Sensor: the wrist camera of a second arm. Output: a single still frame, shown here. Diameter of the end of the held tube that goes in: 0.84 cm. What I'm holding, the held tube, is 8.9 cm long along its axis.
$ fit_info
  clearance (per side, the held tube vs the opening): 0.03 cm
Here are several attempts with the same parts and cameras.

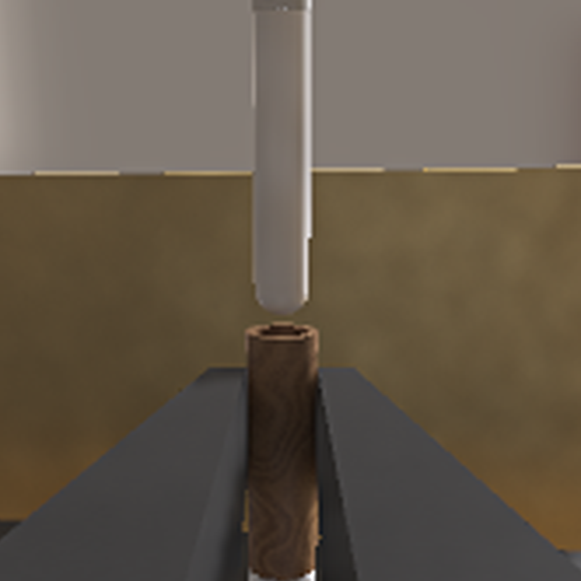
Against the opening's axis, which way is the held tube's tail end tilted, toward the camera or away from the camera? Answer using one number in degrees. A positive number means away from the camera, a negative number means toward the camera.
0
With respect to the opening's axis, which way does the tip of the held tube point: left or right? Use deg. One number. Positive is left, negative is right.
0
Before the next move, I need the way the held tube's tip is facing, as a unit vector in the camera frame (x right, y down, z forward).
[0.00, 0.96, 0.29]
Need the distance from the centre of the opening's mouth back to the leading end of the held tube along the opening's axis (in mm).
2.7 mm

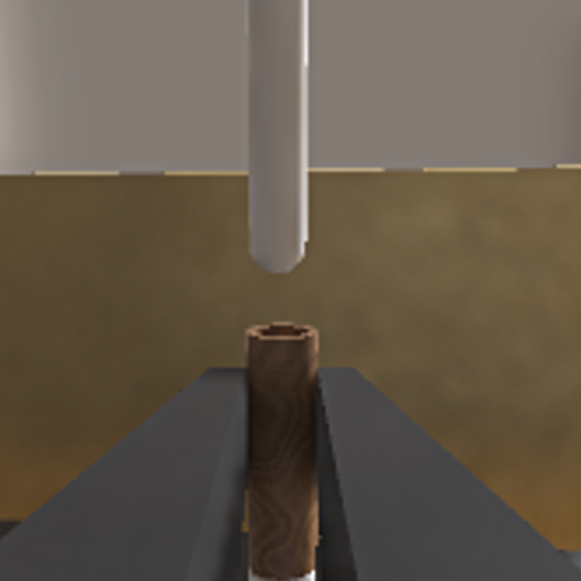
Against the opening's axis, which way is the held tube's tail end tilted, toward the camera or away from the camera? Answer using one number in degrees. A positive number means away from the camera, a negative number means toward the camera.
-3
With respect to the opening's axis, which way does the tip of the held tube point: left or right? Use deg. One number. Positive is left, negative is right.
0
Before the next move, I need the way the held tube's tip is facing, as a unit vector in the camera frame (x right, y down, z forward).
[0.00, 0.94, 0.33]
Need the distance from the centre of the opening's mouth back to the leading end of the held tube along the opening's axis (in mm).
9.8 mm

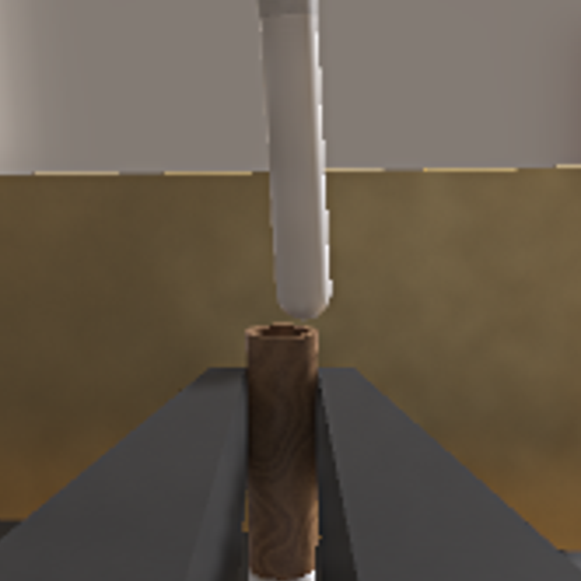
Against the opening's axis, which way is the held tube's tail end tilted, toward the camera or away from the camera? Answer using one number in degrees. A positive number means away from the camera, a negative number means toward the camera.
3
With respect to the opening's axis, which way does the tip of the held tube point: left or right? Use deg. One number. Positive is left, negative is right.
-3
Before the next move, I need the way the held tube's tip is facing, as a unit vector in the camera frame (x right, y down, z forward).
[0.06, 0.97, 0.24]
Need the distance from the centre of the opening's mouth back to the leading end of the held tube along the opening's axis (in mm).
2.2 mm
